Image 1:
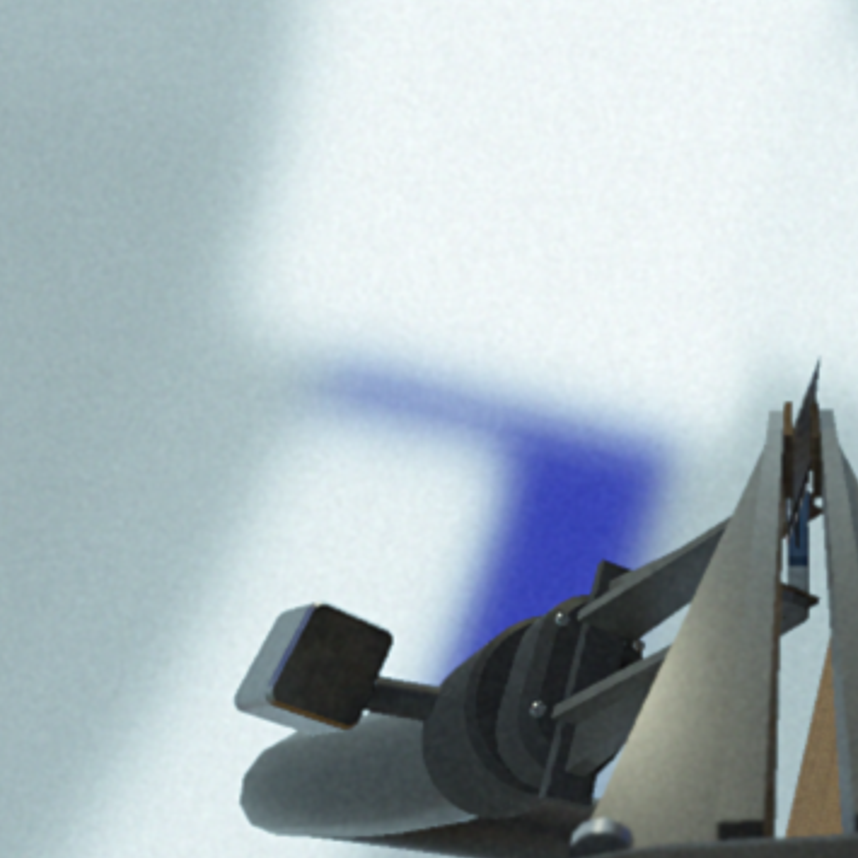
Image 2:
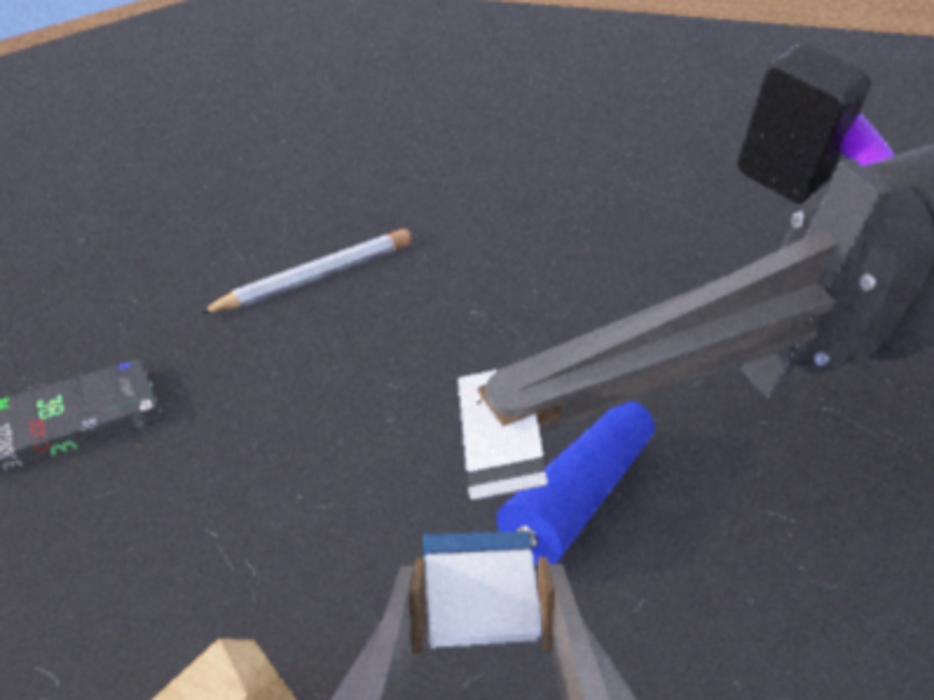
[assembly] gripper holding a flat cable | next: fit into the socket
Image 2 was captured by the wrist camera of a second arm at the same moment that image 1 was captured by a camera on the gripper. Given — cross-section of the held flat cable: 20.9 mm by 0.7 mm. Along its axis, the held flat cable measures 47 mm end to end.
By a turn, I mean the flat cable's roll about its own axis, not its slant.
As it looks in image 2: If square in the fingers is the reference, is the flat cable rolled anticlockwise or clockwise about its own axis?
anticlockwise
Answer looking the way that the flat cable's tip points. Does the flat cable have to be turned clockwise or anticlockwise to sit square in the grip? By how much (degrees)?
anticlockwise, 16°
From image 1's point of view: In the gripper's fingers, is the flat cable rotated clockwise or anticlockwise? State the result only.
clockwise
